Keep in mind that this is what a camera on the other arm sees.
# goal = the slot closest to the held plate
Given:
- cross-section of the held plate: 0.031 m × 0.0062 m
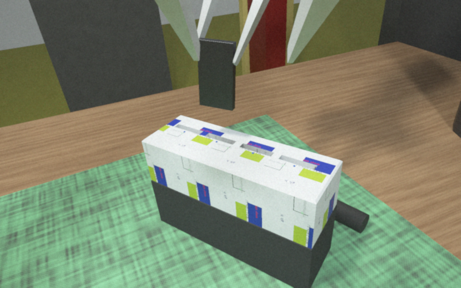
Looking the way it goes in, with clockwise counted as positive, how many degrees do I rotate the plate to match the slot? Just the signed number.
+12
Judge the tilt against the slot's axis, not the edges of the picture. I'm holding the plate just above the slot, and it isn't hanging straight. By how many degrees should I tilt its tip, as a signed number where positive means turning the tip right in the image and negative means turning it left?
4°
